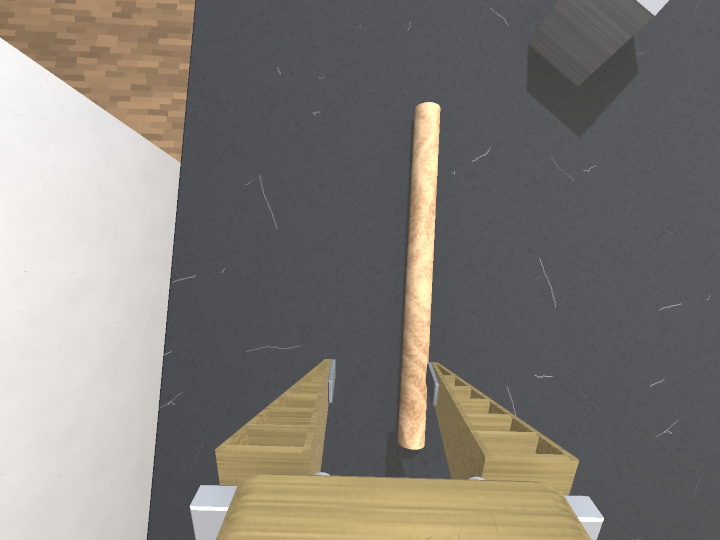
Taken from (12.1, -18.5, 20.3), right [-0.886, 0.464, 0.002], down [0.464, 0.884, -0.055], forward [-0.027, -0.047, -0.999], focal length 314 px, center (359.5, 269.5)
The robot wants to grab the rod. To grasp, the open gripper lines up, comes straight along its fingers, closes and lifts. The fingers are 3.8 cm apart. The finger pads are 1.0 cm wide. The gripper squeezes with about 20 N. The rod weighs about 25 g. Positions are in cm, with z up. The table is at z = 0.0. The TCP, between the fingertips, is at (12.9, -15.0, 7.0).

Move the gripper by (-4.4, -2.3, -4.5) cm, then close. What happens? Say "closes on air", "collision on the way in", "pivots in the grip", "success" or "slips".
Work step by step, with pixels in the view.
Open fingertips: (390, 275) and (457, 277)
Their height above the table: 2.5 cm
Way in: clear.
Between the pads: nothing. They close 0.8 cm short of it.
Answer: closes on air

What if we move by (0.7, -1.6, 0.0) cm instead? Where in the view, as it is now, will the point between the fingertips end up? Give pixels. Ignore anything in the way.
(348, 343)

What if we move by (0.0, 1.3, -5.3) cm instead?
(384, 365)

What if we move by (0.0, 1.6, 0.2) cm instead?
(399, 406)

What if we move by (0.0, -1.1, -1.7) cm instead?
(367, 339)

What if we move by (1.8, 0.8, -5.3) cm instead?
(353, 374)

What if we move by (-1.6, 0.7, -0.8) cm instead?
(418, 363)

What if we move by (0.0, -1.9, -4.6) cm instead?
(359, 318)
